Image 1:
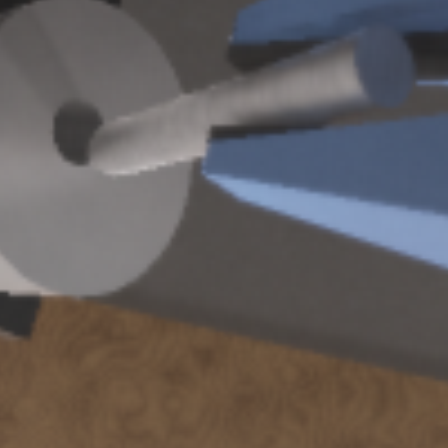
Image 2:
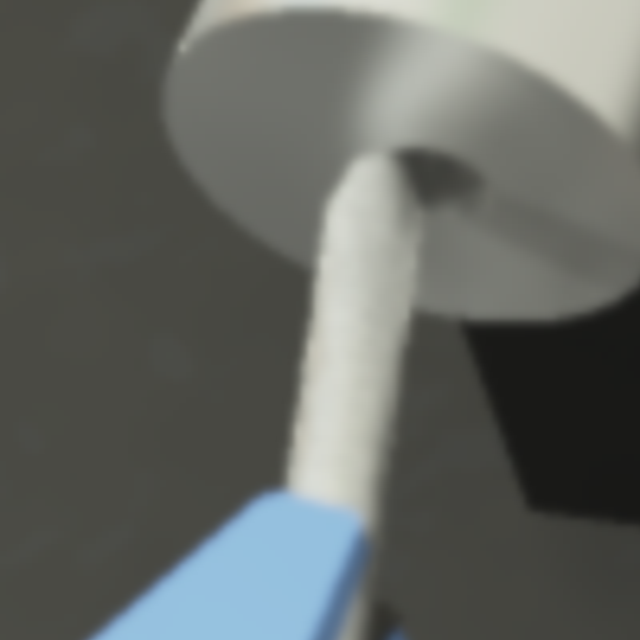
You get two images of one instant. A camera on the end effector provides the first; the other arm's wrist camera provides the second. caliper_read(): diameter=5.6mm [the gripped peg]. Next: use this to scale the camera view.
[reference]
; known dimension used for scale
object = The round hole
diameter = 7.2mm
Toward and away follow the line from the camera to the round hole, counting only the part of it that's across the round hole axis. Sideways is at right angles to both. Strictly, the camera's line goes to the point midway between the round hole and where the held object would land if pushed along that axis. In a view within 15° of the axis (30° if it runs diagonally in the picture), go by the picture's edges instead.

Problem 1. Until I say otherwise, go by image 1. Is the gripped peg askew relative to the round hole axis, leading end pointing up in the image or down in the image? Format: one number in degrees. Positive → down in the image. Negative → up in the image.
4
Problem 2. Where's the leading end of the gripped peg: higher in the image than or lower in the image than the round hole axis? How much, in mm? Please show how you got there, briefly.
Leading end at (101, 152), round hole at (79, 131)
Gap along the axis ≈ 0.6 mm
Pushed straight in, it lands at (98, 153)
Its miss has a component of 23.7 px down in the image
Scale that way ≈ 9.39 px/mm
Offset = 23.7 / 9.39 = 2.5 mm
=> 2.5 mm lower
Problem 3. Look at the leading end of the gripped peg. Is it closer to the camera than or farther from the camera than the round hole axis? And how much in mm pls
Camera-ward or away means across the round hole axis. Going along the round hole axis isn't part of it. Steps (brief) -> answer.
Image 1: leading end at (101, 152), round hole at (79, 131)
Image 2: leading end at (380, 173), round hole at (436, 182)
Let g be the gap along the axis, d the offset away from image 1's camera, and s the offset downward in image 1
s ≈ 2.5 mm
In image 1 it looks 2.2 mm out along the axis: 0.62 g + 0.78 d - 0.01 s = 2.2
In image 2 it looks 0.7 mm out along the axis: 0.85 g + 0.42 d - 0.32 s = 0.7
Solving: g = 0.6 mm, d = 2.4 mm
=> 2.4 mm farther
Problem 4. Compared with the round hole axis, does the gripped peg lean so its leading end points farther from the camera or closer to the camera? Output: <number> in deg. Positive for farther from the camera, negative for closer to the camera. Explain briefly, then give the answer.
If it were straight, the gripped peg would be seen about 40° from end-on
It's seen about 26° from end-on
Its back end leans 40 - 26 = 14° closer to the camera, so its leading end points farther from the camera
=> 14
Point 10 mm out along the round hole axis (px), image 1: (139, 122)
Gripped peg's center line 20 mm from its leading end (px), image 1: (190, 126)
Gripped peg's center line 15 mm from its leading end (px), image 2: (353, 364)
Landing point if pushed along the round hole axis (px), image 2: (383, 165)
